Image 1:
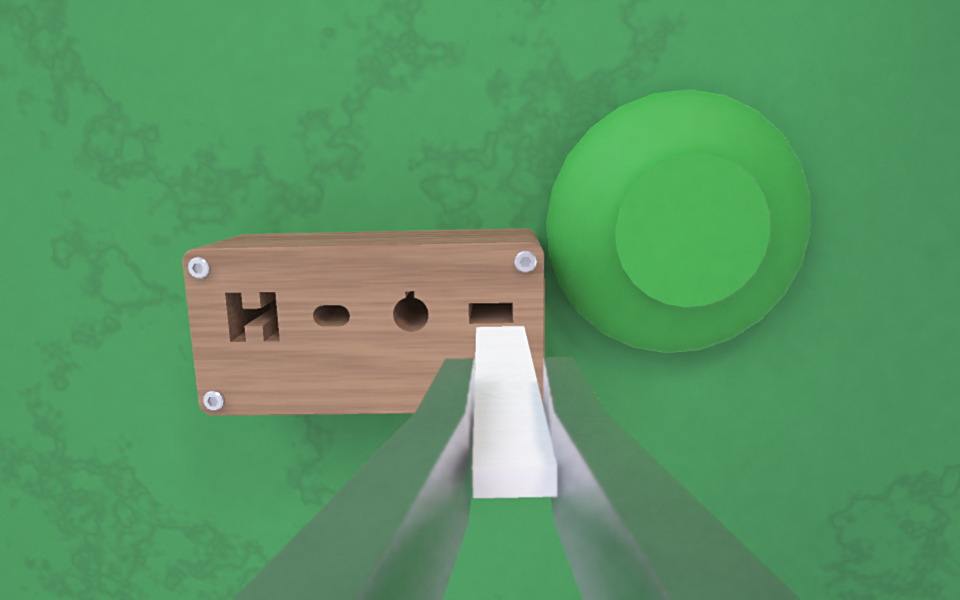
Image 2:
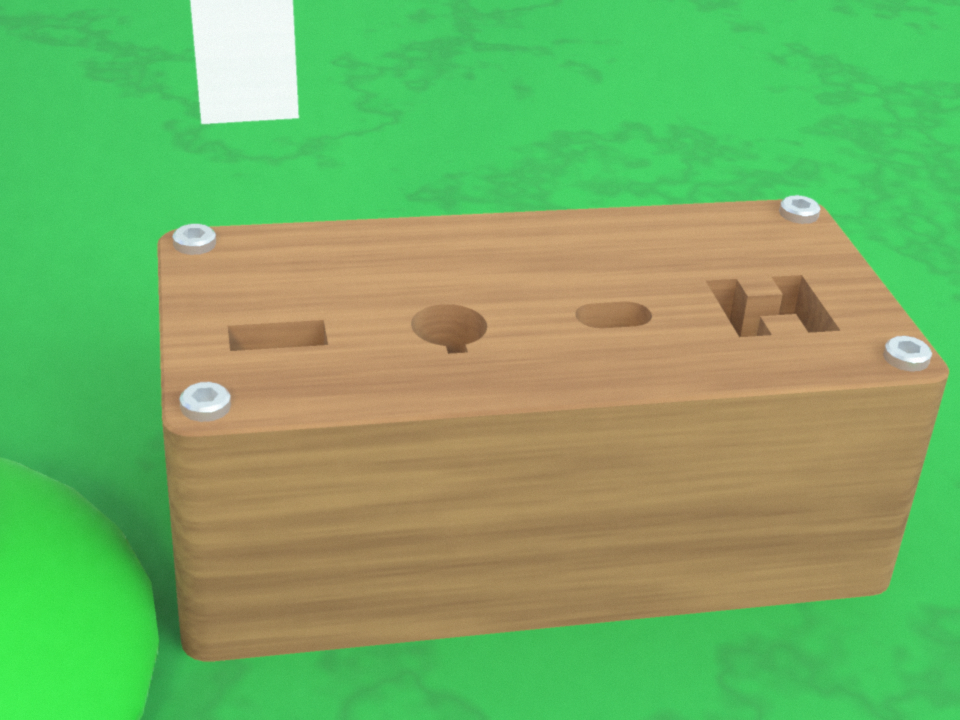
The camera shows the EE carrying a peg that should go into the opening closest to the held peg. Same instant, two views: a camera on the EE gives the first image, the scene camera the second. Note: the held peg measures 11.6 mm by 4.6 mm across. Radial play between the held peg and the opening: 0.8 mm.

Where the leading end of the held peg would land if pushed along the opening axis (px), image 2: (257, 345)
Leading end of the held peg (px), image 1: (500, 335)
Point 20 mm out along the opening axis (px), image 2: (274, 206)
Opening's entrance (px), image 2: (277, 335)
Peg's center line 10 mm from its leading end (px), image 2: (243, 35)
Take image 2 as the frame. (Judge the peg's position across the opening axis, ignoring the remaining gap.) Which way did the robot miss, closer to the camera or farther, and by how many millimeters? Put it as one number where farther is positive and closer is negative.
-2.3 mm
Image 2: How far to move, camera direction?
2.3 mm away from the camera.
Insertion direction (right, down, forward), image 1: [0.03, -0.21, 0.98]
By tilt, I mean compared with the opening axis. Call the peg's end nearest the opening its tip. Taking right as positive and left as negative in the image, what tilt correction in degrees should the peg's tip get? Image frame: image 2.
-2°
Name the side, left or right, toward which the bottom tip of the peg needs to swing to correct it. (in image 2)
left
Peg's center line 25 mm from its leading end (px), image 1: (503, 368)
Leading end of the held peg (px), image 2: (249, 112)
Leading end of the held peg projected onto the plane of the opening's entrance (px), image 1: (500, 305)
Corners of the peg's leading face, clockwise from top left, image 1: (476, 327), (523, 326), (524, 344), (476, 345)
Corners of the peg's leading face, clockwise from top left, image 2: (200, 107), (295, 102), (298, 117), (201, 123)
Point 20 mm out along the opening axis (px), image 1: (489, 330)
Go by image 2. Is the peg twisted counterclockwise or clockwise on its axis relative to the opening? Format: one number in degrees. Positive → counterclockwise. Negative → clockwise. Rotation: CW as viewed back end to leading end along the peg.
0
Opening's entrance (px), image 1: (490, 313)
